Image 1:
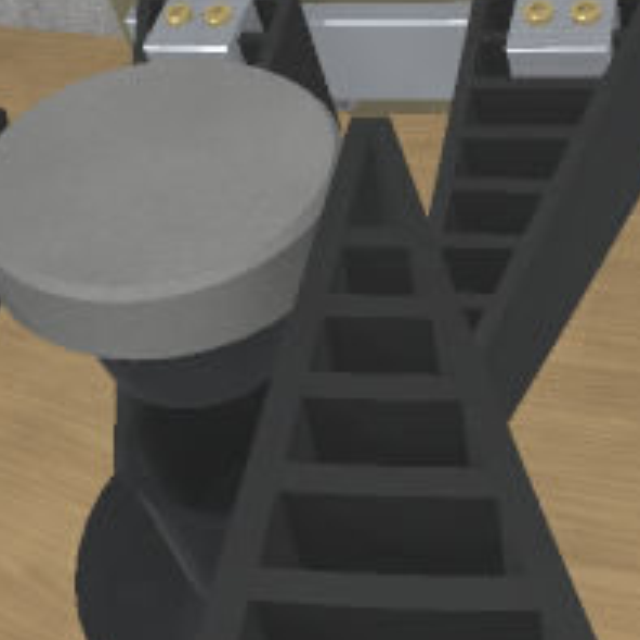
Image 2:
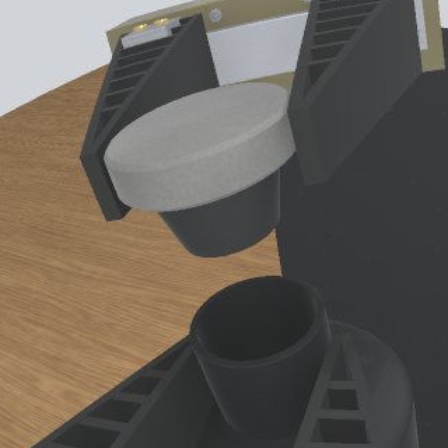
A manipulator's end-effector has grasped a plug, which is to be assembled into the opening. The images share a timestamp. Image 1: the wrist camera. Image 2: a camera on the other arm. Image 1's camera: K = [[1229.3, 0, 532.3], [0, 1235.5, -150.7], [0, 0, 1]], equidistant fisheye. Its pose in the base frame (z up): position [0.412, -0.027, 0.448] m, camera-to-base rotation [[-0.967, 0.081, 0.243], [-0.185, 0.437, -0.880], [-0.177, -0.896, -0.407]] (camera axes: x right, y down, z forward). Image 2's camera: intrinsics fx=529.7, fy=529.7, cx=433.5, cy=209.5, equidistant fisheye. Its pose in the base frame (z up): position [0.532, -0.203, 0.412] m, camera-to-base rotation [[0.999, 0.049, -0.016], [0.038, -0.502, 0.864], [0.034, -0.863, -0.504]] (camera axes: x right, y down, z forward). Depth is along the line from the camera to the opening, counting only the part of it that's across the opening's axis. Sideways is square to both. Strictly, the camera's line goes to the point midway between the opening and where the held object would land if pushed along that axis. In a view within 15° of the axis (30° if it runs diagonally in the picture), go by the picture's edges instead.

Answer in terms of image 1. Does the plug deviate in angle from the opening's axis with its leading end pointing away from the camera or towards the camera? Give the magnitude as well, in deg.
Towards, 0.3°

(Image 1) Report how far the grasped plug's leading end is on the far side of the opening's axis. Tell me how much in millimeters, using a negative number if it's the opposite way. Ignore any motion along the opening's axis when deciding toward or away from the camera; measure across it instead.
-4.5

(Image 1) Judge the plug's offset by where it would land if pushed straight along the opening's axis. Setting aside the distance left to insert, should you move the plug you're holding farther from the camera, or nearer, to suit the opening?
Farther

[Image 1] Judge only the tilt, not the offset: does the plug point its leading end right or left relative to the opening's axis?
Left

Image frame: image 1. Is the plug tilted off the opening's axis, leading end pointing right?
No
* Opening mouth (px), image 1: (243, 422)
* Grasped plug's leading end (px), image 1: (197, 335)
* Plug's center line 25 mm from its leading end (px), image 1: (152, 167)
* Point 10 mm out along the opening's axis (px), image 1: (223, 374)
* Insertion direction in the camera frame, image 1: [0.11, 0.89, 0.44]
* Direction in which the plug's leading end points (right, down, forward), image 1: [0.04, 0.92, 0.40]
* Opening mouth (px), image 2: (255, 316)
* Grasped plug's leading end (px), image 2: (230, 226)
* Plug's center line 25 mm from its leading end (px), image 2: (196, 122)
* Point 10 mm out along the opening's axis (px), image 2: (245, 282)
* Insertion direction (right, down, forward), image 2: [0.04, 0.87, 0.49]
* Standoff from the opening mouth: 22.4 mm
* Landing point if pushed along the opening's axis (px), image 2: (253, 305)
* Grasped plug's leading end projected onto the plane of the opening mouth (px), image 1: (246, 449)
